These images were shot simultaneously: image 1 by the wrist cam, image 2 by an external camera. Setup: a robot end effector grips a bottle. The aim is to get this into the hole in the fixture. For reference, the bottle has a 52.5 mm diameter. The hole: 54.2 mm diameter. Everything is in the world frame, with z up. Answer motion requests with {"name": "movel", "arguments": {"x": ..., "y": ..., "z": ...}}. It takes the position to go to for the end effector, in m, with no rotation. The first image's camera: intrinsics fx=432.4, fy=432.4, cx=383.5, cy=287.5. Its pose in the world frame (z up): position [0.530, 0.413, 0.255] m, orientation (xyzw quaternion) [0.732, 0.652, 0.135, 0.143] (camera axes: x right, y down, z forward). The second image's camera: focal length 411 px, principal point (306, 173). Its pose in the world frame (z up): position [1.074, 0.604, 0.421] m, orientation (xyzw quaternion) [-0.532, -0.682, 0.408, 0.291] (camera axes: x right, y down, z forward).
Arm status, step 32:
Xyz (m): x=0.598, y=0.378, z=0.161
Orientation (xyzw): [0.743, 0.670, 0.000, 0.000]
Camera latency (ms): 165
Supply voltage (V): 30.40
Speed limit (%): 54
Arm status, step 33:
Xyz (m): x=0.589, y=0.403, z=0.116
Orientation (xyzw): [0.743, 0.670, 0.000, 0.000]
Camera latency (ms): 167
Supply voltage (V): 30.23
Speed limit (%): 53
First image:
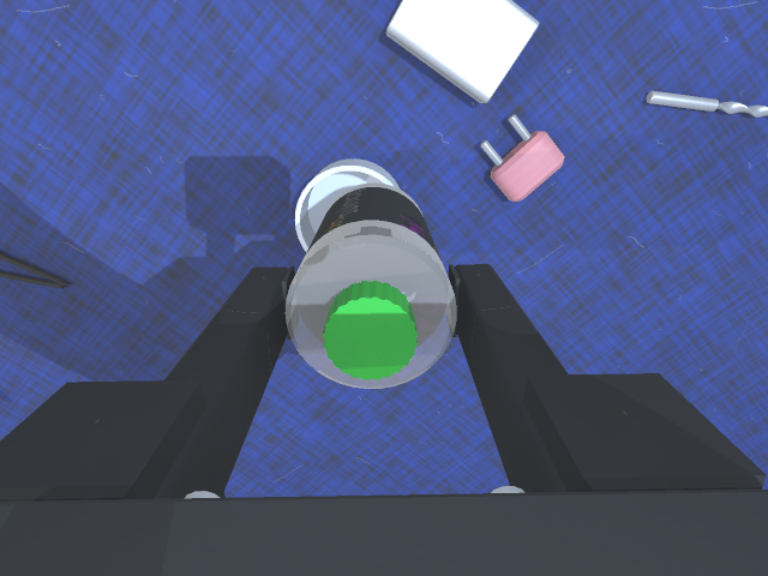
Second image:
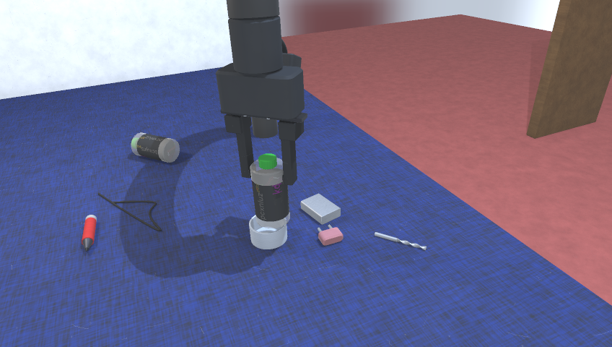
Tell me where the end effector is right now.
x=0.589, y=0.403, z=0.116
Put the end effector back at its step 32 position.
{"name": "movel", "arguments": {"x": 0.598, "y": 0.378, "z": 0.161}}
